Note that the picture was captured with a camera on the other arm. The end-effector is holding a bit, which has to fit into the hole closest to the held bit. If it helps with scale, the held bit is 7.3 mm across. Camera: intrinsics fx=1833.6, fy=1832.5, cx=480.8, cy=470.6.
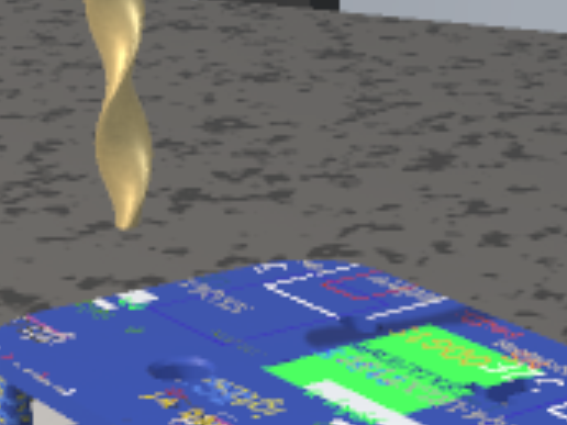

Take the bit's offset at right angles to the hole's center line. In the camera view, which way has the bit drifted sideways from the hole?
To the left
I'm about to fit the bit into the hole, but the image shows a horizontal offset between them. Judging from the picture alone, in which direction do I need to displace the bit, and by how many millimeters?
Right, 6.0 mm.
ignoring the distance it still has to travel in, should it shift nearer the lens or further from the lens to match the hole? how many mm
nearer the lens, 1.9 mm
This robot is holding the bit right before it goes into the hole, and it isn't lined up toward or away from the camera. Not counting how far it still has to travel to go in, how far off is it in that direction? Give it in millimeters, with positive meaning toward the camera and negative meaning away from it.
-1.9 mm
